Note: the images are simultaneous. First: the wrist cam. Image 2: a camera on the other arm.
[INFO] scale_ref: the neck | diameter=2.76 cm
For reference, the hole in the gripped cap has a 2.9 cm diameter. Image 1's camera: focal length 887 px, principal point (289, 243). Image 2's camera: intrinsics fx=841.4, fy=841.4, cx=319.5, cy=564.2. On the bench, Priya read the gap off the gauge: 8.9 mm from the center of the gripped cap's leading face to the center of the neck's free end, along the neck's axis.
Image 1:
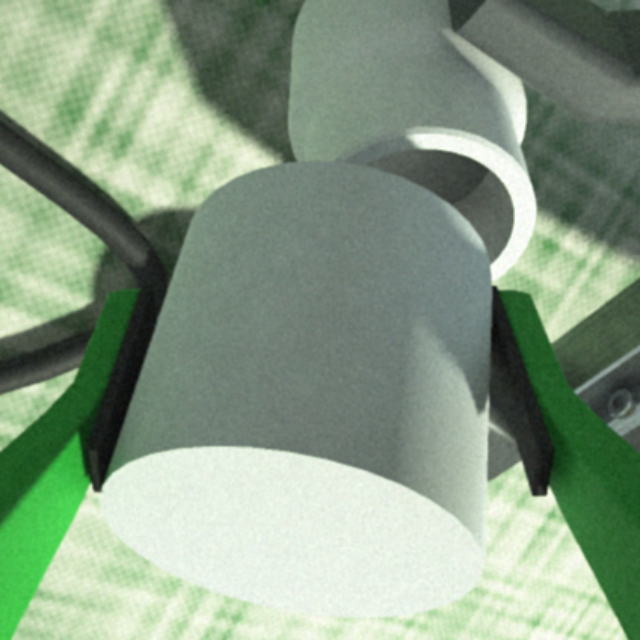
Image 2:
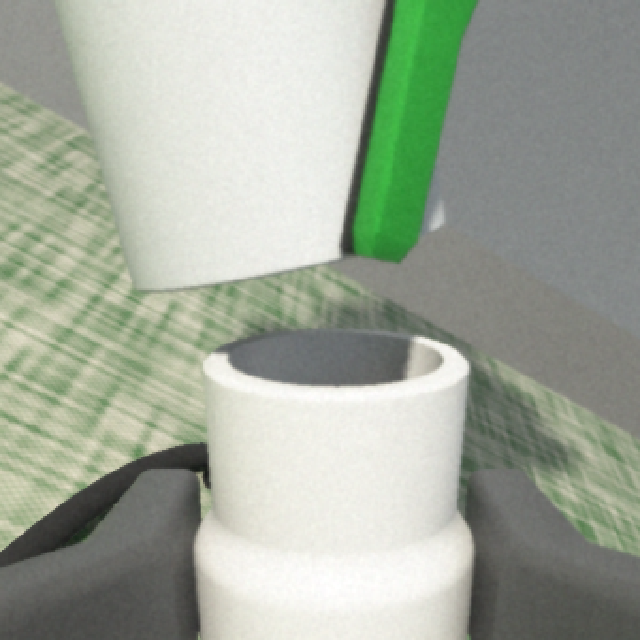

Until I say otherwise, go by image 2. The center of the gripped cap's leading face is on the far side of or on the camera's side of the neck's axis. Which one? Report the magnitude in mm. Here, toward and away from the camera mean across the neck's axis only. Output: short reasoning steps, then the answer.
Image 2: leading end at (288, 255), neck at (335, 356)
Image 1: leading end at (335, 271), neck at (418, 226)
Let g be the gap along the axis, d the offset away from image 2's camera, and s the offset to the right in image 2
s ≈ -5.0 mm
In image 2 it looks 10.6 mm out along the axis: 0.97 g + 0.24 d + 0.01 s = 10.6
In image 1 it looks -9.6 mm across the axis (right is positive): -0.71 d + 0.7 s = -9.6
Solving: g = 8.9 mm, d = 8.6 mm
=> Far side, 8.6 mm

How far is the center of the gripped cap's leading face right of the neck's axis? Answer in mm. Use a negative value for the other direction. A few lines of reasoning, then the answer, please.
Leading end at (288, 255), neck at (335, 356)
Gap along the axis ≈ 8.9 mm
Pushed straight on, it lands at (289, 337)
Its miss has a component of 45.7 px left
Scale that way ≈ 9.2 px/mm
Offset = 45.7 / 9.2 = 5.0 mm
=> -5.0

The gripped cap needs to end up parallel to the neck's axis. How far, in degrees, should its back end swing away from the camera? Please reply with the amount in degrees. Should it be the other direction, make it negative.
-2

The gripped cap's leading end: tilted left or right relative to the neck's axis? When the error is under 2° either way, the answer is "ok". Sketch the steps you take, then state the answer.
Leading end at (288, 255)
20 mm back along its center line: (246, 42)
If it were straight, that would be at (284, 37)
The difference has a component of 38.9 px left
At about 10.25 px/mm, that's 38.9 / 10.25 = 3.8 mm
Its back end leans asin(3.8 / 20) = 11° that way, so its leading end points right
=> Right
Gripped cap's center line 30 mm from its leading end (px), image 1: (290, 527)
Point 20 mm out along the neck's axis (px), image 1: (434, 352)
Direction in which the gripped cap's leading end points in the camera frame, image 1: [0.17, -0.74, 0.65]
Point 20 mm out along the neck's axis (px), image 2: (337, 141)
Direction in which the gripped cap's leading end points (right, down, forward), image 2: [0.19, 0.88, 0.43]
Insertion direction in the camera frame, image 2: [0.00, 0.88, 0.47]
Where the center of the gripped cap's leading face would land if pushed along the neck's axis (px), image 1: (335, 220)
